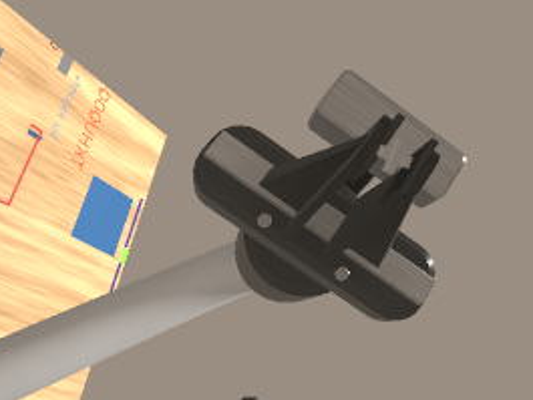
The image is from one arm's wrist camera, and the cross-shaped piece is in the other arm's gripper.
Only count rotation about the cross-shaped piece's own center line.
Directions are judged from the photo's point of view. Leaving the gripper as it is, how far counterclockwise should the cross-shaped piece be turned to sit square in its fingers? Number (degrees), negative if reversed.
-13
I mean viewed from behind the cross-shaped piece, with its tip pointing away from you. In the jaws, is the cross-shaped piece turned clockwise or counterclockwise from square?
Clockwise
